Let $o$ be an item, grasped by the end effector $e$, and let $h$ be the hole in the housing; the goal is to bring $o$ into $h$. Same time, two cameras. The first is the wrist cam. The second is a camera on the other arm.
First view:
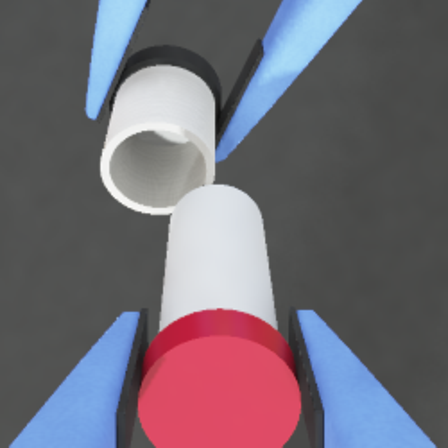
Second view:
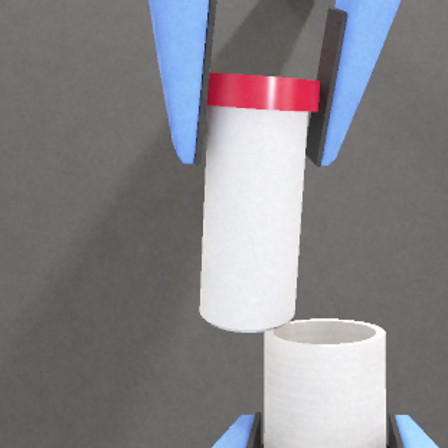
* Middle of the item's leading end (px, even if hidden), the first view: (216, 224)
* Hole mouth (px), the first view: (157, 170)
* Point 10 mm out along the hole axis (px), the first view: (154, 201)
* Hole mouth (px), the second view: (324, 331)
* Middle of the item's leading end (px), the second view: (247, 314)
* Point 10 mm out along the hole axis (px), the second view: (324, 281)
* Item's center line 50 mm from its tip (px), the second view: (260, 79)
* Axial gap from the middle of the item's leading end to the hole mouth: 0.0019 m
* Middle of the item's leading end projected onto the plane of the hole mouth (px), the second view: (247, 323)
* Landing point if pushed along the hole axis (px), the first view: (216, 218)

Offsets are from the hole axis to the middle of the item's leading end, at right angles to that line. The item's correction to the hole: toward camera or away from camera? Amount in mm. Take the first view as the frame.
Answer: Toward camera, 12.4 mm.

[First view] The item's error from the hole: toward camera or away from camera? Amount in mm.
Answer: Away from camera, 12.4 mm.

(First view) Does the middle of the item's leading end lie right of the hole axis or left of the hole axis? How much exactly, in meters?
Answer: Right, 0.0132 m

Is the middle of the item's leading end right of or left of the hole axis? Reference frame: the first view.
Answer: Right

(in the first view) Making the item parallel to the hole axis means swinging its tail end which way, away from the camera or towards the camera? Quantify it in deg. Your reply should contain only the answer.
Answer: Away, 12°
